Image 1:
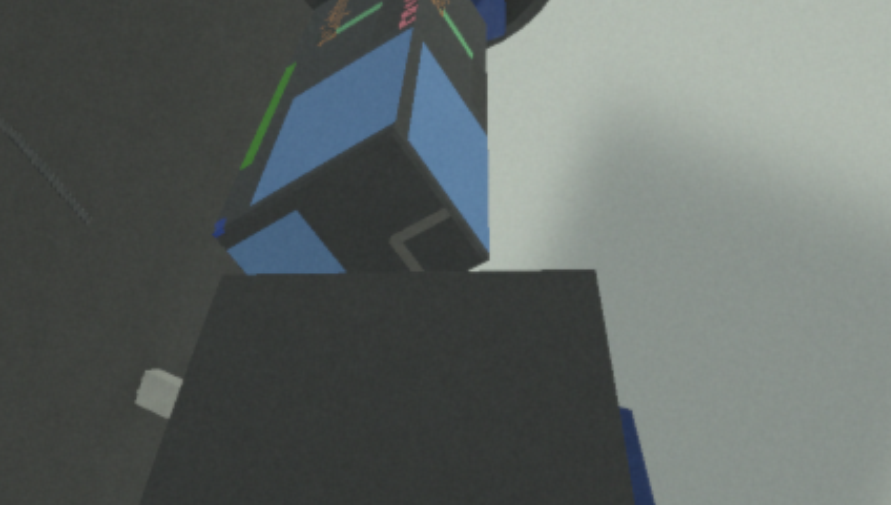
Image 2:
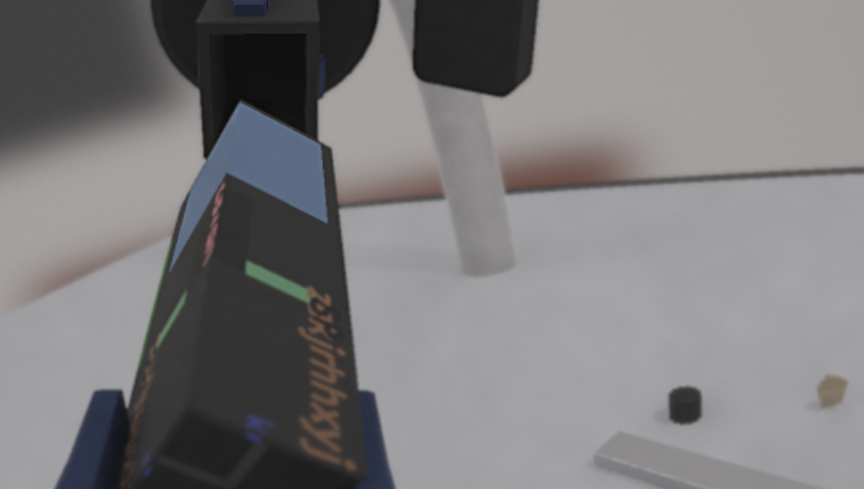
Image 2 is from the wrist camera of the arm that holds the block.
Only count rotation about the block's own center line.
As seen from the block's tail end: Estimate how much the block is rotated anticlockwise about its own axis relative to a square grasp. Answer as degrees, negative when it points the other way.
-30
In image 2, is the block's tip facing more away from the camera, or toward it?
away
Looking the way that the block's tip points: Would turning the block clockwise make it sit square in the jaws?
no
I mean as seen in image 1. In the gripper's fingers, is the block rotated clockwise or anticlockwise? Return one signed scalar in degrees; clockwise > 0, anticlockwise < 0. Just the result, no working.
-30
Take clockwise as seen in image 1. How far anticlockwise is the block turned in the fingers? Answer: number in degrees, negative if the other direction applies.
30
